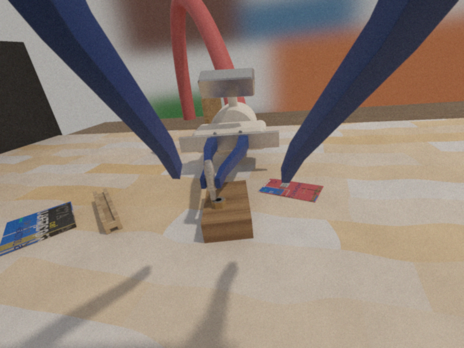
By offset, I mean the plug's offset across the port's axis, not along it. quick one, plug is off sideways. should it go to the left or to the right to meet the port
to the right
